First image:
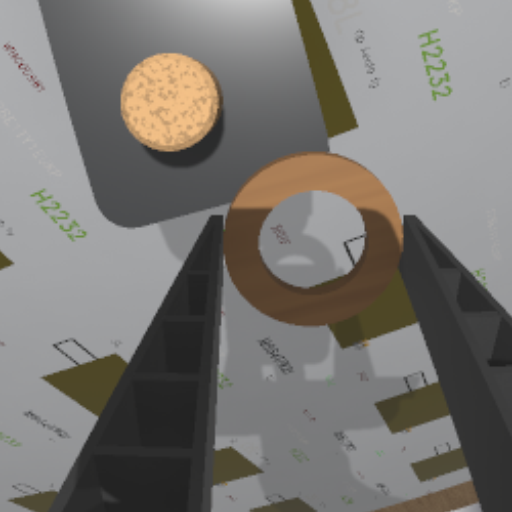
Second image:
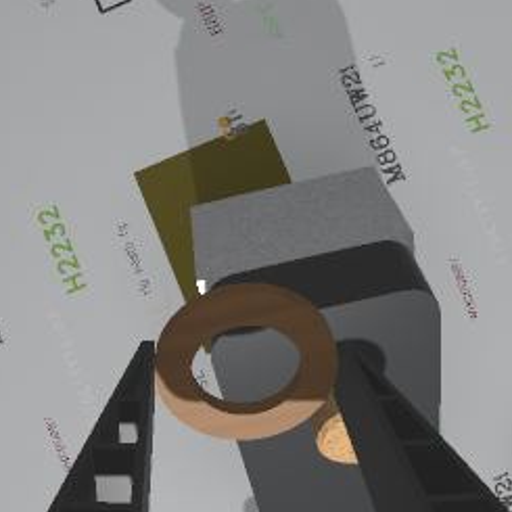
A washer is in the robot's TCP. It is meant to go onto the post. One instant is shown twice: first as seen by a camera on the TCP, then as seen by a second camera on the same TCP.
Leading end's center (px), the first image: (312, 238)
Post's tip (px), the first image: (167, 102)
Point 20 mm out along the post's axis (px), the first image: (152, 105)
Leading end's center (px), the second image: (245, 360)
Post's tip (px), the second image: (359, 439)
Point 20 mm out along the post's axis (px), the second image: (376, 504)
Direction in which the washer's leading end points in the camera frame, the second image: [0.00, -0.59, 0.81]
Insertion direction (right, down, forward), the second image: [-0.03, -0.66, 0.75]
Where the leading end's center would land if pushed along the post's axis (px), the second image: (244, 354)
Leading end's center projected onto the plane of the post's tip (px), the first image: (311, 236)
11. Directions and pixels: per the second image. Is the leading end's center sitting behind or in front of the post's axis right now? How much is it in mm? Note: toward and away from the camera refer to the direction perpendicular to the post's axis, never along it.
In front, 36.4 mm
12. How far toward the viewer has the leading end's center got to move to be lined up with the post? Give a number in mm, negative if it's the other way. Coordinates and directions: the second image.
-36.4
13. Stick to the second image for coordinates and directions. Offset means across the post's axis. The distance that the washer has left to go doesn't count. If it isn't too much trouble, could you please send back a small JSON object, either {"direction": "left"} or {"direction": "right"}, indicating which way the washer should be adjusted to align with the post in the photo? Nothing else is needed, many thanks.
{"direction": "right"}
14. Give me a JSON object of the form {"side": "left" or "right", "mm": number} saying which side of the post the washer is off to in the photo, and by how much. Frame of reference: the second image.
{"side": "left", "mm": 21.1}
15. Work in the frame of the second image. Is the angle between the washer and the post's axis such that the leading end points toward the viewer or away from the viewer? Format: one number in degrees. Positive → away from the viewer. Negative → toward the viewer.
+5
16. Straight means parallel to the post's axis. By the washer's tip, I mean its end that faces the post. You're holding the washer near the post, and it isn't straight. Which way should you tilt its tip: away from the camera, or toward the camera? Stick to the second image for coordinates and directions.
toward
